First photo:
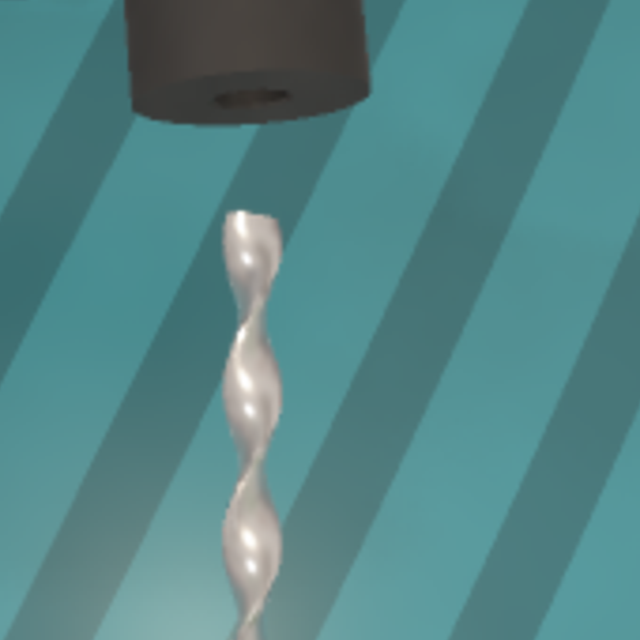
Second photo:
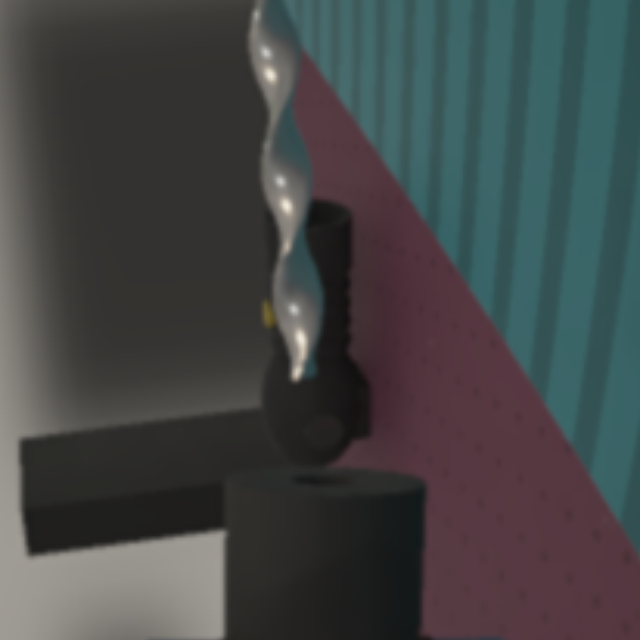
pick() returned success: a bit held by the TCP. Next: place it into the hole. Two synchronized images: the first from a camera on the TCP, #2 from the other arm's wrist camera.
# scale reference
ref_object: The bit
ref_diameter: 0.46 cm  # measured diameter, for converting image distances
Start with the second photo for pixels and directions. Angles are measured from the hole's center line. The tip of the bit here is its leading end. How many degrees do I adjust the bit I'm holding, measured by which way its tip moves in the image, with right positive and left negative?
-5°

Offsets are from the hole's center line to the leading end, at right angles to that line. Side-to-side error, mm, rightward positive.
-2.2 mm

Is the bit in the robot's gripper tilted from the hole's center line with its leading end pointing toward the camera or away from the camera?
Away

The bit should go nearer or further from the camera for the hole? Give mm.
Further, 1.3 mm.

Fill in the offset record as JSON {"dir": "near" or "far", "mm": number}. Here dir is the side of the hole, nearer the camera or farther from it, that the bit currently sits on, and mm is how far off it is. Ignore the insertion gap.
{"dir": "near", "mm": 1.3}
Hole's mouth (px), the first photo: [251, 99]
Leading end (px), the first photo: [252, 217]
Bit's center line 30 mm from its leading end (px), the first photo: [251, 607]
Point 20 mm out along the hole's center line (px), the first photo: [270, 348]
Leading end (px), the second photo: [304, 374]
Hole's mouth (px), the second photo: [325, 480]
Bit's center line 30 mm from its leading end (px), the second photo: [275, 49]
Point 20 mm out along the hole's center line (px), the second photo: [328, 266]
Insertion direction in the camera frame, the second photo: [0.00, 0.99, 0.14]
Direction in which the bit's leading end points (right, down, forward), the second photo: [0.10, 0.97, 0.22]
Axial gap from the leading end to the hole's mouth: 10.0 mm
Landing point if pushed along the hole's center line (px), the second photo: [302, 481]
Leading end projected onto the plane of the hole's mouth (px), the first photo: [242, 93]
